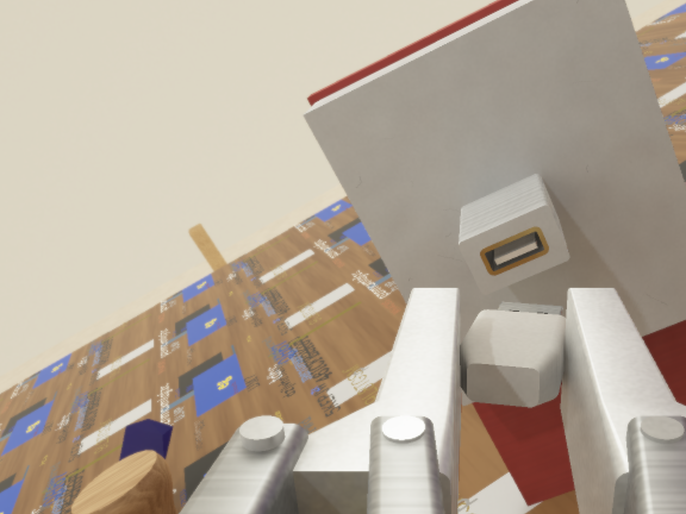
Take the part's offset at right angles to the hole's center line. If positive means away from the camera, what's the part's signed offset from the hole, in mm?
+4.8 mm

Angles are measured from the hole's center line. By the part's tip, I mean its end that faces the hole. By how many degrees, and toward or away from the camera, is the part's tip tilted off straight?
7 degrees, away from the camera.

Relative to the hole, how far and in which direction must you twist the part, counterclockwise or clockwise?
Twist it 25° counterclockwise.

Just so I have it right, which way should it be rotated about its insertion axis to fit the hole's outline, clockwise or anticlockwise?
Anticlockwise

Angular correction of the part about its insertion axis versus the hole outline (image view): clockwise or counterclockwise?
counterclockwise

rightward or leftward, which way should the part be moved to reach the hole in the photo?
leftward

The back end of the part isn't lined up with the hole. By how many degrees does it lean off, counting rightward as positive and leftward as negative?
-10°

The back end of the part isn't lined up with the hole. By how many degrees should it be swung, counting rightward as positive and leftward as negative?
+10°
